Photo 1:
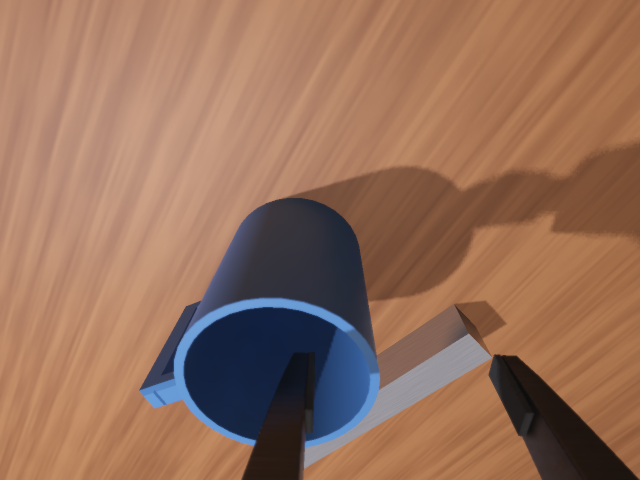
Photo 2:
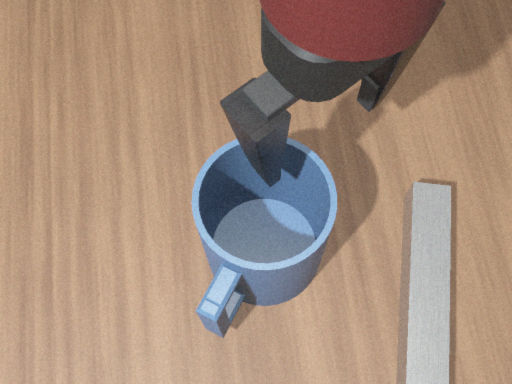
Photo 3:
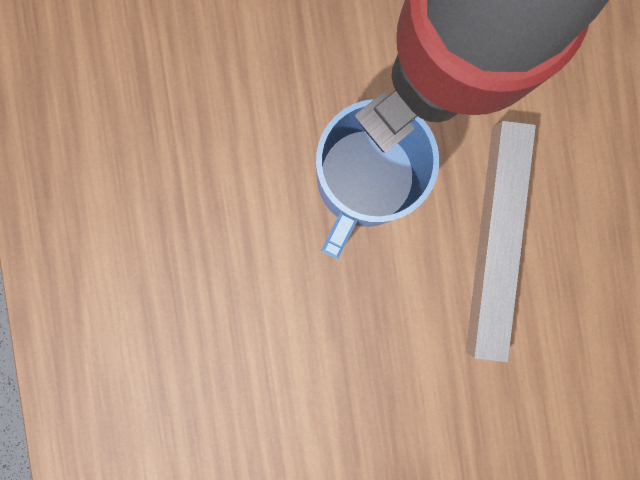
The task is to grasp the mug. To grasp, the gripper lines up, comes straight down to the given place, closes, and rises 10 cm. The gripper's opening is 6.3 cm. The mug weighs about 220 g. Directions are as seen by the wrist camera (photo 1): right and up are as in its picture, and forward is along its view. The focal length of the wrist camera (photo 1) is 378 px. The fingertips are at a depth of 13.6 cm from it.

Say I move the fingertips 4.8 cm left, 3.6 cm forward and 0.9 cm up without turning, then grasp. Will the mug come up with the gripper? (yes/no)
no
